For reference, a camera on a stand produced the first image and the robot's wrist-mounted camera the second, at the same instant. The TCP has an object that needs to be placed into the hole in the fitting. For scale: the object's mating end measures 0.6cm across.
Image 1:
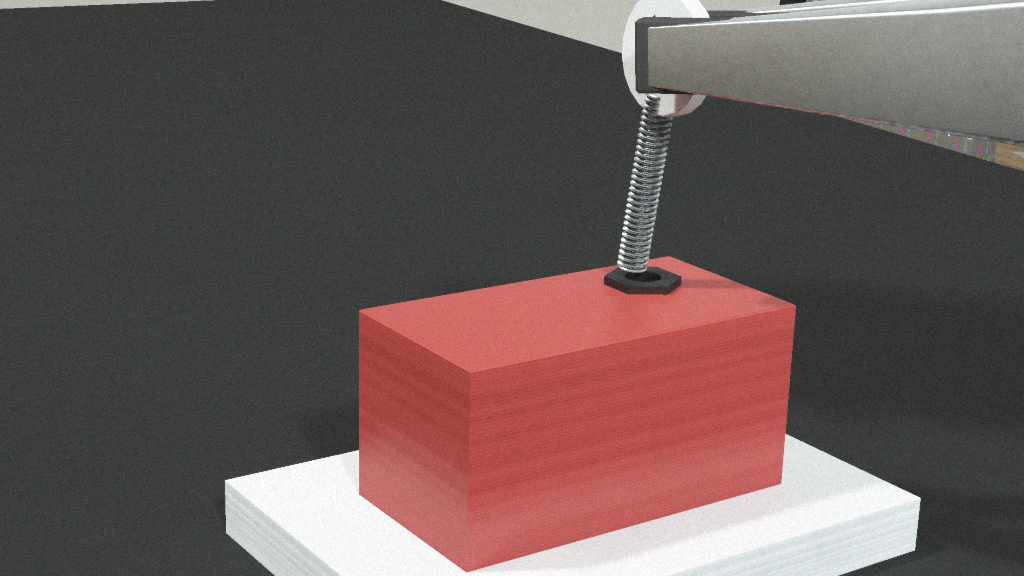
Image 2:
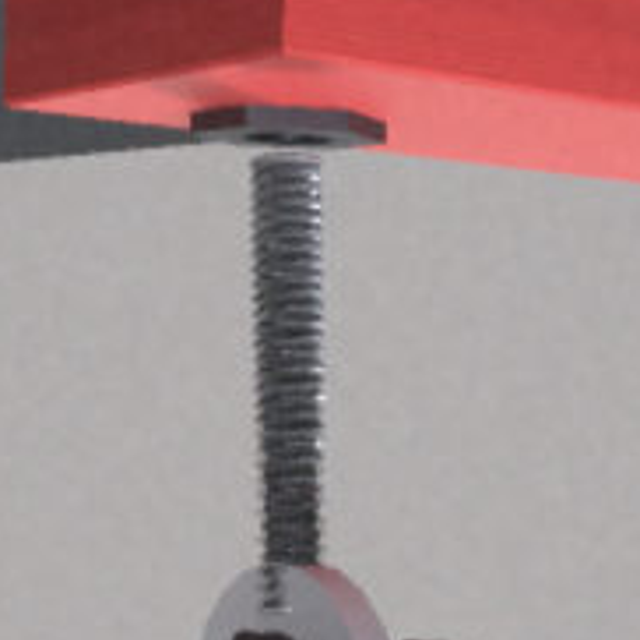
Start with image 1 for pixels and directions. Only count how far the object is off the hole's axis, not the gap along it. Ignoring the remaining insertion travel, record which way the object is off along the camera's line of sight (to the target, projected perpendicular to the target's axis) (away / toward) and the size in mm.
Away, 0.7 mm
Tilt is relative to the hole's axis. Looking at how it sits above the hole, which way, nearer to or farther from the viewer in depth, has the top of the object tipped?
Toward the viewer
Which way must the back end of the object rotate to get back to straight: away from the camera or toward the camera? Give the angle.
Away from the camera, 4°
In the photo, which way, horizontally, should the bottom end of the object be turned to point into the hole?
Right
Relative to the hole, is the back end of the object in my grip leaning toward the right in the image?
Yes
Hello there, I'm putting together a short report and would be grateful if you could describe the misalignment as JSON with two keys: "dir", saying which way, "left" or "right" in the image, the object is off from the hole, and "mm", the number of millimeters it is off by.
{"dir": "left", "mm": 2.2}
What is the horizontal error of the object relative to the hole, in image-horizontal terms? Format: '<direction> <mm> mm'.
left 2.2 mm
